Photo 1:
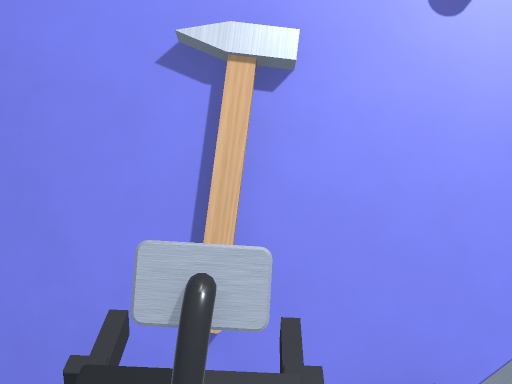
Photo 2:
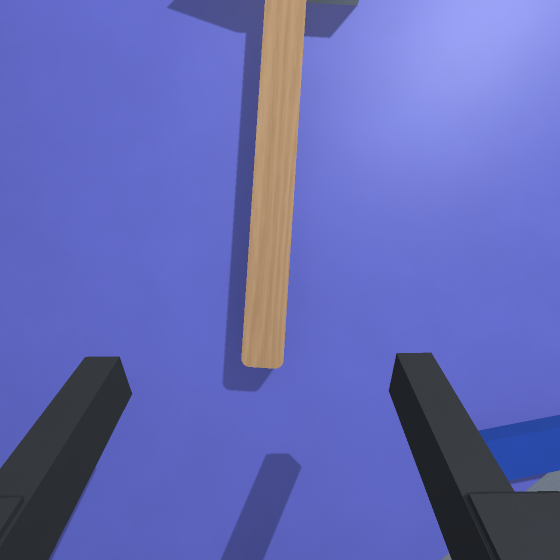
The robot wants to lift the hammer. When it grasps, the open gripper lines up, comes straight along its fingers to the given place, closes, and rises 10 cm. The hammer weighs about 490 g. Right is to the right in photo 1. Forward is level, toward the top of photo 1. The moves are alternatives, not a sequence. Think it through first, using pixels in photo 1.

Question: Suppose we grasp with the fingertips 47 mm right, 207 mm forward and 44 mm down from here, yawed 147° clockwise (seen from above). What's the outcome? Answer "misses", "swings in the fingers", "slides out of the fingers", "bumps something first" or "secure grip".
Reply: Open fingertips: (213, 92) and (325, 28)
Their height above the table: 28 mm
Way in: clear.
The fingers overlap it by 4 mm from their tips.
They meet a corner or a slope.
That's too steep for friction to hold.
Answer: slides out of the fingers

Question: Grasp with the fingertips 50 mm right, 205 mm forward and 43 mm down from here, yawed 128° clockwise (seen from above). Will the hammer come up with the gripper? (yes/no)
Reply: Open fingertips: (230, 110) and (315, 13)
Their height above the table: 29 mm
Way in: clear.
The fingers overlap it by 3 mm from their tips.
They meet a corner or a slope.
That's too steep for friction to hold.
Answer: no

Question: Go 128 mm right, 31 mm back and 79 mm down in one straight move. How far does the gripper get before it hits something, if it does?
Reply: Path of the gripper's tip: (204, 325) to (367, 353)
Height above the table: 72 mm to -7 mm
After 131 mm, a finger hits the table at (426, 363).
Answer: About 131 mm

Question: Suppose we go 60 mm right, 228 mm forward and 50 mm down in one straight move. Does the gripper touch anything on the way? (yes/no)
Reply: Path of the gripper's tip: (204, 325) to (285, 38)
Height above the table: 72 mm to 21 mm
After 226 mm, a finger hits the hammer at (216, 47).
Answer: yes
